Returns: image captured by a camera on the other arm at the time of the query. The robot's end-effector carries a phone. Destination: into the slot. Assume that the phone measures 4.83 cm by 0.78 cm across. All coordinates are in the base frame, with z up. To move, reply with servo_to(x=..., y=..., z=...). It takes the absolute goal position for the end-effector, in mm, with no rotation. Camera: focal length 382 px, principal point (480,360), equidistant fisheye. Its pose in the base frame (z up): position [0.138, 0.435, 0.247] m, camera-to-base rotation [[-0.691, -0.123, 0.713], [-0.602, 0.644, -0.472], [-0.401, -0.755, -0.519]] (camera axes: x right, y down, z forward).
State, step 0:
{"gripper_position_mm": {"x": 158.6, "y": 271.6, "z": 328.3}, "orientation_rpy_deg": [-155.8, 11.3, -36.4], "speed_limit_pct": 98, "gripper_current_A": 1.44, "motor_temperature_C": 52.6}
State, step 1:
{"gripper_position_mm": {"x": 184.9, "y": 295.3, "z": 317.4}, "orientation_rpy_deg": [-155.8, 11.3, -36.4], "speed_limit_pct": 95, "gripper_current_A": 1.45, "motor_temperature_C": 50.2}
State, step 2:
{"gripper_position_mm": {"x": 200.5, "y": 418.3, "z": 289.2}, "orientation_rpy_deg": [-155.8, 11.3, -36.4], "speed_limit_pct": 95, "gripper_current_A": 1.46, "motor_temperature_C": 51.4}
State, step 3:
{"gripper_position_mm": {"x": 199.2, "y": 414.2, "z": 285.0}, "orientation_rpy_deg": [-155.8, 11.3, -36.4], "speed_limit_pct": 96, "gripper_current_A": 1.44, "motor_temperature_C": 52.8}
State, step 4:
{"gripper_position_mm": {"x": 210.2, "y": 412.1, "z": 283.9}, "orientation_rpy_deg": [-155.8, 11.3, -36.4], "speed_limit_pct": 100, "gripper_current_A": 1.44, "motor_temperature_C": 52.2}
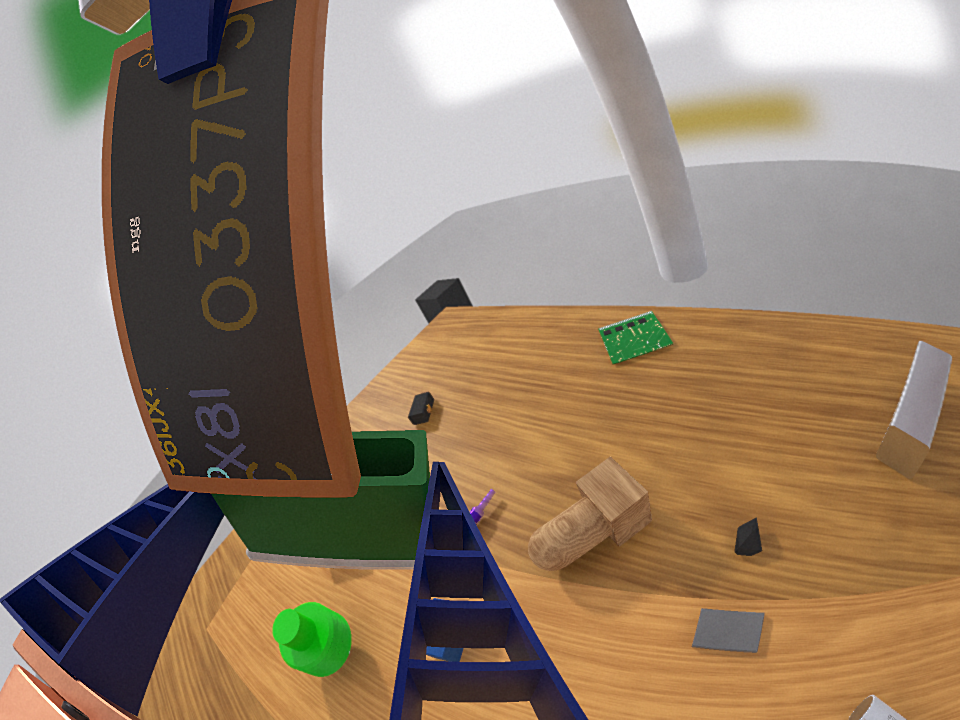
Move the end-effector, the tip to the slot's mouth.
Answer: servo_to(x=218.3, y=398.3, z=275.6)
